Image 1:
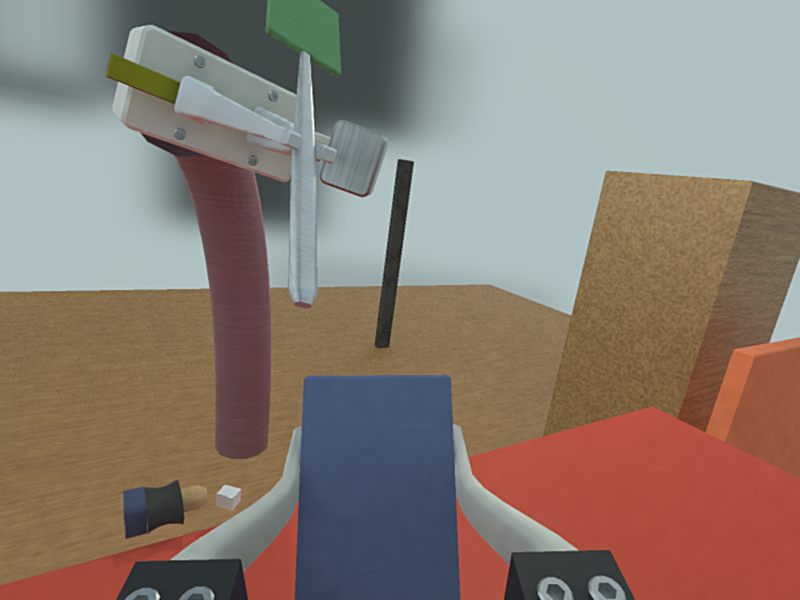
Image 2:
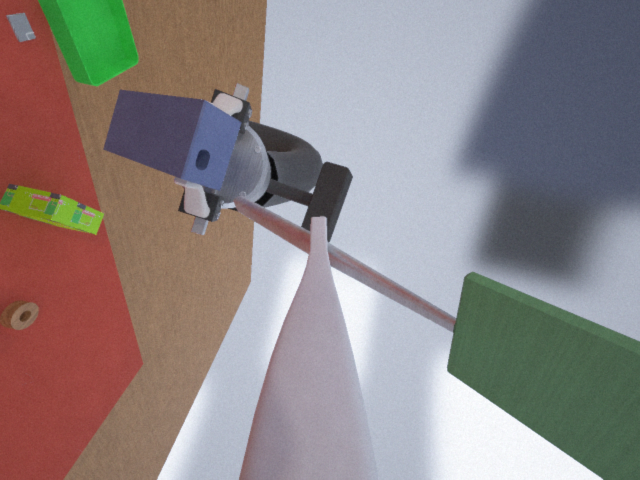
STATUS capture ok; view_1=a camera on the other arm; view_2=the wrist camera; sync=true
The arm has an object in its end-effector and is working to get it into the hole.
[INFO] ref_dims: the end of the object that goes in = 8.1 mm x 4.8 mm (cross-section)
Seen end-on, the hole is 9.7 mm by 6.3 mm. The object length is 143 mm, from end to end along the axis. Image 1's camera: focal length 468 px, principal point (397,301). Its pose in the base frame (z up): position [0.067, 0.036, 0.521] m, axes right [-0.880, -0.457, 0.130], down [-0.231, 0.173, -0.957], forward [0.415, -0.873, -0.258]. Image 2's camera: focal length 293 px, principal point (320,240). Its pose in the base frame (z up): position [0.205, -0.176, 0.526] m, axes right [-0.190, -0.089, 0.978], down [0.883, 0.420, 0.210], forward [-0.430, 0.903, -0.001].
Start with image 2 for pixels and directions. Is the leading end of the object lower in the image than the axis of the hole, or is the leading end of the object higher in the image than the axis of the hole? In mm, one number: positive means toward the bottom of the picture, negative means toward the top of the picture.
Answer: 13.1
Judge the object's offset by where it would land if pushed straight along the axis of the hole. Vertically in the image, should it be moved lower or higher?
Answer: Higher
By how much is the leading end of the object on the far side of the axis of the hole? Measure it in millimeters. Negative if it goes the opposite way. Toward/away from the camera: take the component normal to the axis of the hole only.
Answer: 9.5
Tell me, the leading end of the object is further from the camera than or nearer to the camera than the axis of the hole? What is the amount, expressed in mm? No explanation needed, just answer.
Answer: 9.5 mm further
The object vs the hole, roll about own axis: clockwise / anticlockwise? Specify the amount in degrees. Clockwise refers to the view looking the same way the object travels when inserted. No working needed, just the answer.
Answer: 39° anticlockwise
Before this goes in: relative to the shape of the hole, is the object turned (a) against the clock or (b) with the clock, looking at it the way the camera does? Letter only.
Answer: a
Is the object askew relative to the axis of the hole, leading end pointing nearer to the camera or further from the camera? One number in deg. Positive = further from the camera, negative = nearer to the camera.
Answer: 12
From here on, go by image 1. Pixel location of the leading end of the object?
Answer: (302,305)
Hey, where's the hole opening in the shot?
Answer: (353,381)
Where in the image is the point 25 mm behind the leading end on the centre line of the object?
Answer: (303,227)
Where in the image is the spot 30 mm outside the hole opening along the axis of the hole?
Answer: (355,276)
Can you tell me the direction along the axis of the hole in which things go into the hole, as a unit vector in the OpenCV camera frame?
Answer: [0.01, 0.96, -0.27]
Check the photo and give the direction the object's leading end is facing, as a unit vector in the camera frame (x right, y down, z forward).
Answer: [0.09, 0.88, -0.47]
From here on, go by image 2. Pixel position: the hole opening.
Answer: (202,159)
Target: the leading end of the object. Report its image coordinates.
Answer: (237,202)
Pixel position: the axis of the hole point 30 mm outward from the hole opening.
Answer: (247,173)
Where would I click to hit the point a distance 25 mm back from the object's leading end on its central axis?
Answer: (266,218)
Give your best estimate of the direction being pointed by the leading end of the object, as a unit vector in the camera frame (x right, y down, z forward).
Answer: [-0.65, -0.35, 0.67]
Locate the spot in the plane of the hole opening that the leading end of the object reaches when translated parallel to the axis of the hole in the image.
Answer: (211,192)
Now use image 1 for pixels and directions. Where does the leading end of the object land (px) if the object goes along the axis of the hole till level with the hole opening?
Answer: (299,377)
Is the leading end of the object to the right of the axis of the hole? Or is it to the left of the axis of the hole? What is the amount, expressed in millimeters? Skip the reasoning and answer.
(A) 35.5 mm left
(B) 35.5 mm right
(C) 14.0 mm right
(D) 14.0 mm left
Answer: D
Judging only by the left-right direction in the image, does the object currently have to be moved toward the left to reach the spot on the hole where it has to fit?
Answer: No
